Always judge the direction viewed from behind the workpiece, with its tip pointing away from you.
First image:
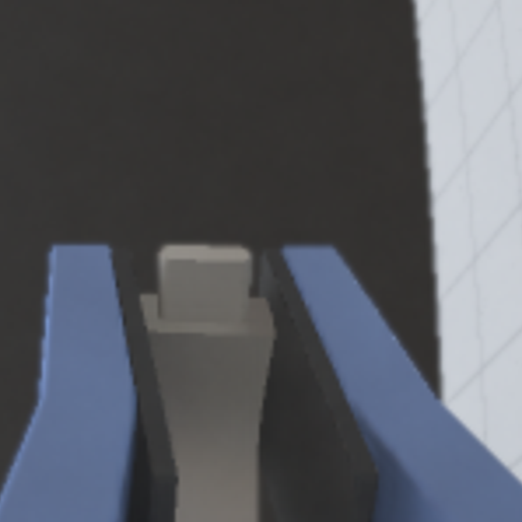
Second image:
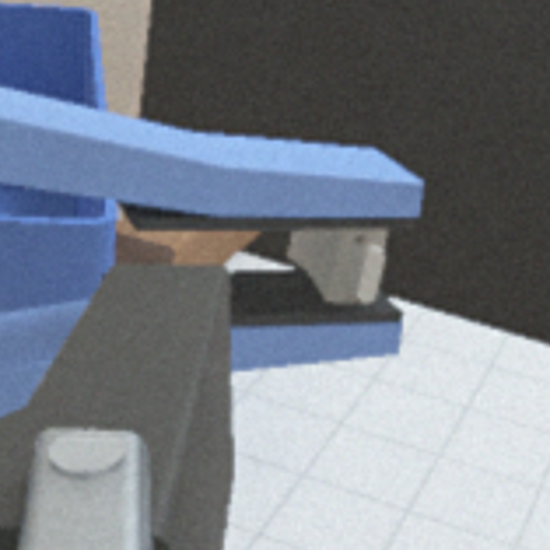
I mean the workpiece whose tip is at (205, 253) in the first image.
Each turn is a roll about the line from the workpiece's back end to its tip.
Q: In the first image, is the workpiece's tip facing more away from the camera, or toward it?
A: toward

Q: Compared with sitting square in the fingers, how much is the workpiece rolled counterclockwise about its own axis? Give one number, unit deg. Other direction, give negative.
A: 7
